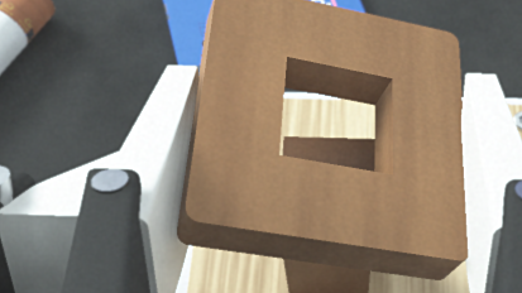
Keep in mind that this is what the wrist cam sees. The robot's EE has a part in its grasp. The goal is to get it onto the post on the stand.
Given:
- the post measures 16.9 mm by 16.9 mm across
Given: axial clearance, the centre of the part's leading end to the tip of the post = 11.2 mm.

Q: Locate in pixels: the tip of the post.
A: (327, 178)

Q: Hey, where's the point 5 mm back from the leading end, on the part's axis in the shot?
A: (331, 126)

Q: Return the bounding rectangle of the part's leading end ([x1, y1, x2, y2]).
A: [173, 11, 448, 282]

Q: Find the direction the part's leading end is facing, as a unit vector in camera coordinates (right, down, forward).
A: [-0.33, 0.52, 0.79]

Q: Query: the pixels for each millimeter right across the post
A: 5.6

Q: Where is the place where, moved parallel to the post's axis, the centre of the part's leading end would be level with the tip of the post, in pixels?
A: (324, 171)

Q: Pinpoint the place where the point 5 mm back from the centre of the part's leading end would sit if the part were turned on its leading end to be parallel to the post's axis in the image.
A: (322, 126)

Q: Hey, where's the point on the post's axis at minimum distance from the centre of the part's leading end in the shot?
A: (326, 149)

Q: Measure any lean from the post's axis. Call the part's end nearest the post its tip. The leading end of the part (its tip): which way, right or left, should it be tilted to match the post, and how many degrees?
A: Right, 18°

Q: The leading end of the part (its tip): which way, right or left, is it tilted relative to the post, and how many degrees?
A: Left, 18°

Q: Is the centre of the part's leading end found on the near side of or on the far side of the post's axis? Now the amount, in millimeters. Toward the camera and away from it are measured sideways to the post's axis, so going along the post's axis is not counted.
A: 1.6 mm to the far side

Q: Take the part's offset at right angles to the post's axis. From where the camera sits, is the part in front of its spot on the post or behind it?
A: behind

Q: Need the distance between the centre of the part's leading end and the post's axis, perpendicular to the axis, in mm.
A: 1.7

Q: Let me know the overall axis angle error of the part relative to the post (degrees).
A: 18
